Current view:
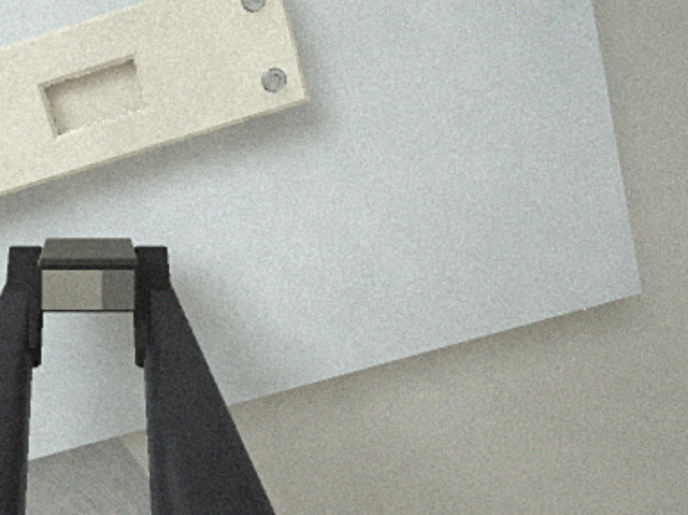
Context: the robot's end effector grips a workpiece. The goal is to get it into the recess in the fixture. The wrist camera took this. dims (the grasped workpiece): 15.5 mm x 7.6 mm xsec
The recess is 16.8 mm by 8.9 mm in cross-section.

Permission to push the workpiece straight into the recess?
No. Turn the workpiece 17.1° counterclockwise, as seen from its rear end. Shift the workpiece 1 mm right and 29 mm up in the image. Then push it straight in.
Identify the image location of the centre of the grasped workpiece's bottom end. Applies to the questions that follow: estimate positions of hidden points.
(88, 257)
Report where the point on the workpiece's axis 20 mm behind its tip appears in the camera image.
(88, 282)
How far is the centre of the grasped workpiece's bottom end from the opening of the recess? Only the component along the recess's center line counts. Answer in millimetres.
Unclear when looking along the axis: roughly 0 to 8 mm. A look from the side would help.
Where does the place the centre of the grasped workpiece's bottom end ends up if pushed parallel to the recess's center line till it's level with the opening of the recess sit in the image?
(88, 257)
